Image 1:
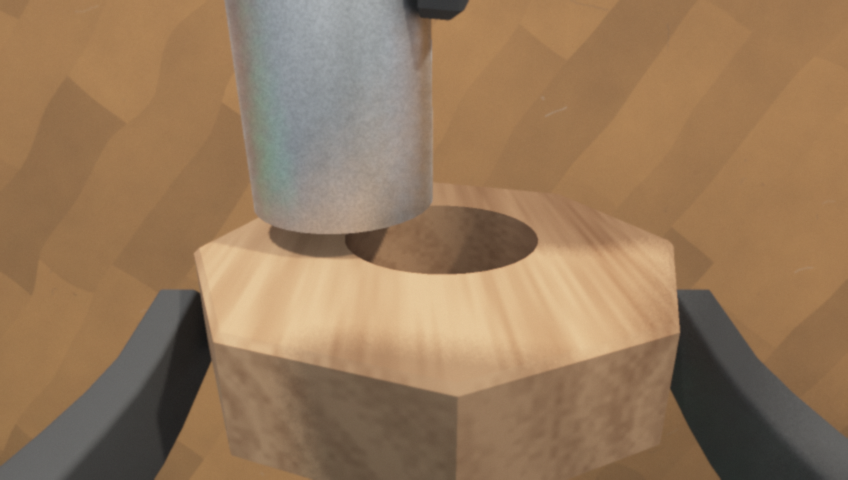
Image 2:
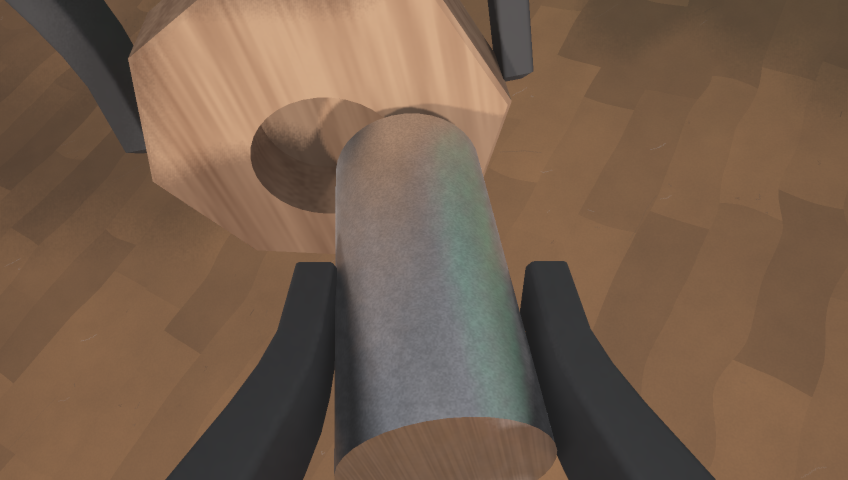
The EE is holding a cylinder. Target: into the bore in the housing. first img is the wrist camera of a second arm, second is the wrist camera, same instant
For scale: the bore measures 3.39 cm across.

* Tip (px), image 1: [344, 198]
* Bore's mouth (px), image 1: [440, 234]
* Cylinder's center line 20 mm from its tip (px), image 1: [336, 84]
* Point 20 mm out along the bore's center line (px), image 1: [441, 121]
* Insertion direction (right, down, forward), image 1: [0.01, 0.93, 0.36]
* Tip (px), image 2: [408, 174]
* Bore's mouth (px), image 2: [328, 161]
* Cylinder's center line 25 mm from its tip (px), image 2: [419, 258]
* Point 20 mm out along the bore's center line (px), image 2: [328, 227]
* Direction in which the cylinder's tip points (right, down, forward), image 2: [-0.10, -0.72, 0.69]
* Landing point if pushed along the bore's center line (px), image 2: [406, 157]
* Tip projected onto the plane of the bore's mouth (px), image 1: [346, 229]
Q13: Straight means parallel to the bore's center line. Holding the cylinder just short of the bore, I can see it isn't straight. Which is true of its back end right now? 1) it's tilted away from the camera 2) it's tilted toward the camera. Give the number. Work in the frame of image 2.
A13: 2
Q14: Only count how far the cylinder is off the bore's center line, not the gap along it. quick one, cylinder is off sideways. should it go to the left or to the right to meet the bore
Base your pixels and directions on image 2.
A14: to the left
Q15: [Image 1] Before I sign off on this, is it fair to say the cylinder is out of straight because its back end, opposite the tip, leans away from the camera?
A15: No
